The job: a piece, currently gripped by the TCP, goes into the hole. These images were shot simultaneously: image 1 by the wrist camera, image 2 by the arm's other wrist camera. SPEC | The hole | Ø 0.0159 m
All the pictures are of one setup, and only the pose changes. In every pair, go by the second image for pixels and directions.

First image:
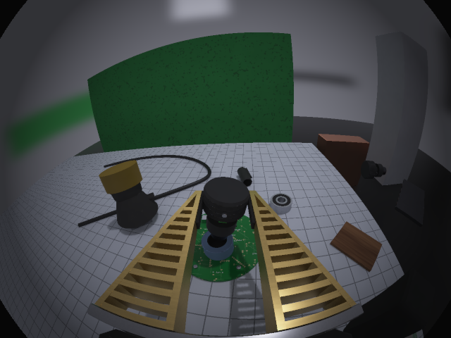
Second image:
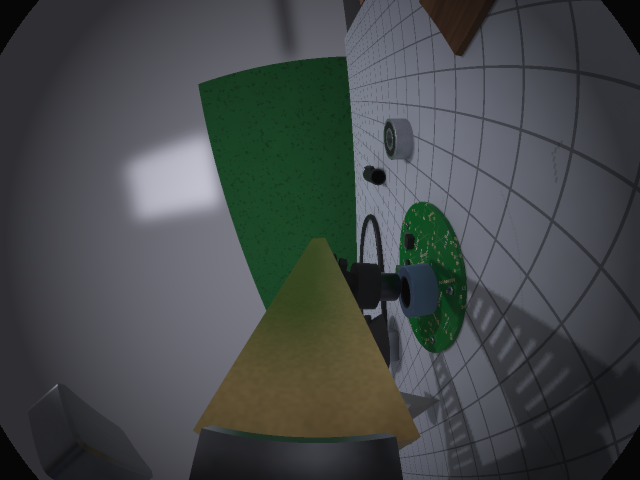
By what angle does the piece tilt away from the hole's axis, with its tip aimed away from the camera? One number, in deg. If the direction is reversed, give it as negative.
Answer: +8.6
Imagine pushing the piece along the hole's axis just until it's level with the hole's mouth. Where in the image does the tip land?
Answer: (404, 286)

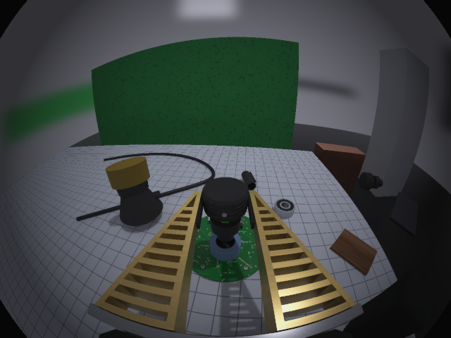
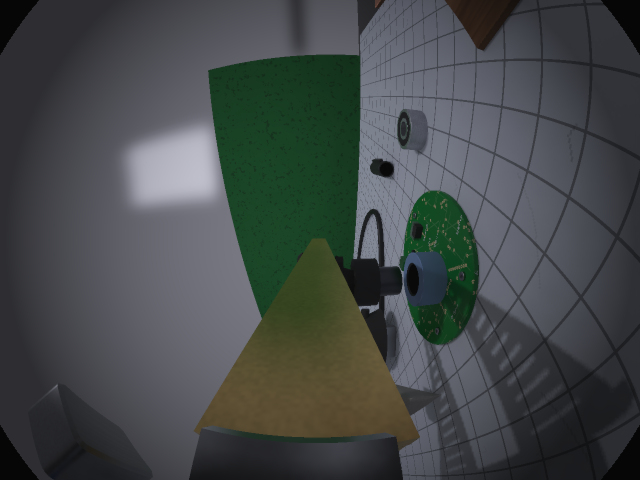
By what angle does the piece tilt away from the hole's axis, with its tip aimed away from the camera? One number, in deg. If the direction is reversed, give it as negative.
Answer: 0.0
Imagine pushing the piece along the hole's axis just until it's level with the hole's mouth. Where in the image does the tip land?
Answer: (412, 279)

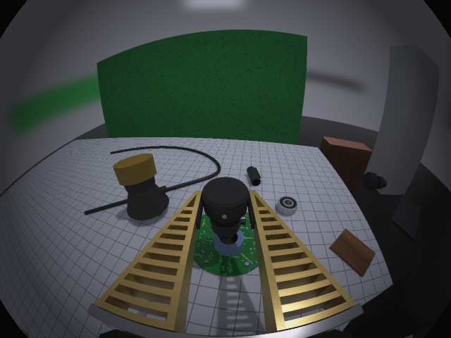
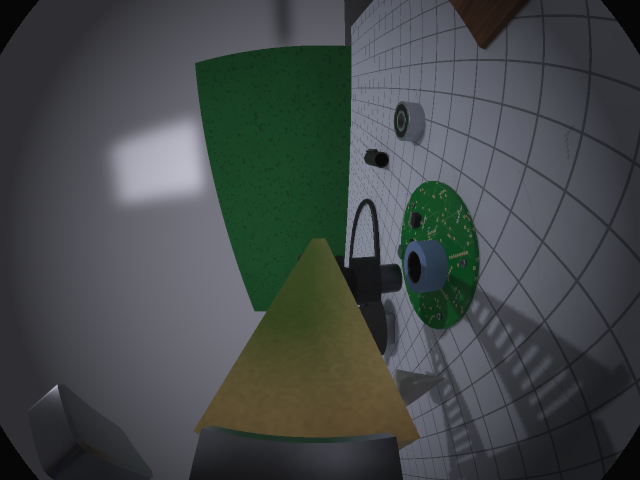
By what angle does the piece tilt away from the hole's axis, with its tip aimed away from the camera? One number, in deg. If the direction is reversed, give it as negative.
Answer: 0.0
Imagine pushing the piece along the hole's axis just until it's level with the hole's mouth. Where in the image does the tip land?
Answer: (415, 275)
